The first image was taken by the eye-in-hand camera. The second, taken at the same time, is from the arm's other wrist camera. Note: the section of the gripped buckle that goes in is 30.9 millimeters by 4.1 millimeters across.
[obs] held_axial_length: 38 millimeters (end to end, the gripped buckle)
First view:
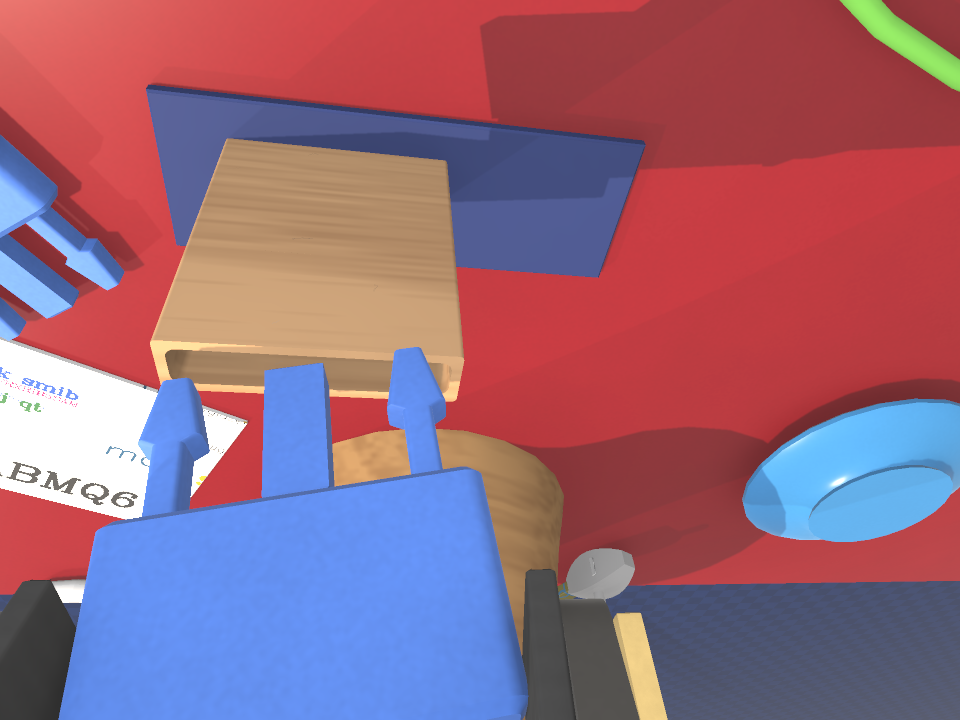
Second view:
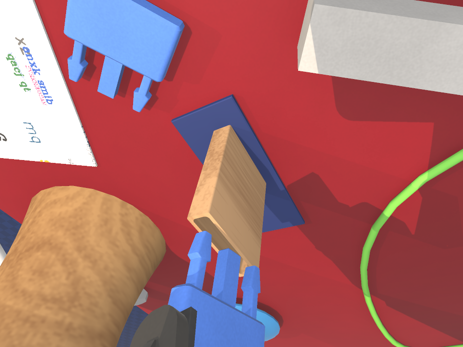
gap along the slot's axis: 3.2 mm
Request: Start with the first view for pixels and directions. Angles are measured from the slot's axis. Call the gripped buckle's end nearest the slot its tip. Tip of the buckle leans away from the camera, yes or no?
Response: No
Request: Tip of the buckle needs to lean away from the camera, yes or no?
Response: Yes
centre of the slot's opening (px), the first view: (313, 373)
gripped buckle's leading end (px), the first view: (297, 375)
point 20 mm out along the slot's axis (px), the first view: (294, 523)
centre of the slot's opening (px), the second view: (225, 248)
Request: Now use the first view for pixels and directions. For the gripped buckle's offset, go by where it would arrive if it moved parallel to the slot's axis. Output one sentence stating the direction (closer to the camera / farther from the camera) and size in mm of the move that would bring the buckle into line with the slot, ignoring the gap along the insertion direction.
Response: Move it 2.8 mm farther from the camera.
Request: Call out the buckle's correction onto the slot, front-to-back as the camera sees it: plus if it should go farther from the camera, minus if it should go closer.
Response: +2.8 mm
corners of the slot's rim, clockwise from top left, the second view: (191, 219), (207, 215), (254, 272), (240, 274)
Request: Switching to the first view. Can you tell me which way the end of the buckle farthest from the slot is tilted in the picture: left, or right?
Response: Right
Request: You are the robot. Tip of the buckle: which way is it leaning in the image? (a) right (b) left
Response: b
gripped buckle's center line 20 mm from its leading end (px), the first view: (300, 540)
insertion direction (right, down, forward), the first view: [-0.08, -0.72, 0.69]
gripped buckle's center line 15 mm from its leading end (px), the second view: (223, 300)
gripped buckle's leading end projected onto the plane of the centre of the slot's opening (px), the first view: (300, 354)
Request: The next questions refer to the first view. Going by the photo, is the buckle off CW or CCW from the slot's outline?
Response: It's off 9° CCW.
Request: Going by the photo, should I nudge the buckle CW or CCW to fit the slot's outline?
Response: Nudge it 9° CW.
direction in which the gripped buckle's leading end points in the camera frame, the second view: [0.12, -0.76, 0.64]
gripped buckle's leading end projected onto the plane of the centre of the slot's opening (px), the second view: (231, 244)
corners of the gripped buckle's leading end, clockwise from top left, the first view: (160, 381), (421, 346), (423, 369), (173, 404)
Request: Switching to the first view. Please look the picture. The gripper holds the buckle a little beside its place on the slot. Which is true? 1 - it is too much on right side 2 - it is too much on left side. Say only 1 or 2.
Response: 2
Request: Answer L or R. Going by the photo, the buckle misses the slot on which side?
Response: L
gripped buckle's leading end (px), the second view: (229, 252)
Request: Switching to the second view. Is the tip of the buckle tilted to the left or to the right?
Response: The tip is tilted to the left.
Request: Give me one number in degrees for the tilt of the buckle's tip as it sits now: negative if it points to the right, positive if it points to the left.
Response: +2°
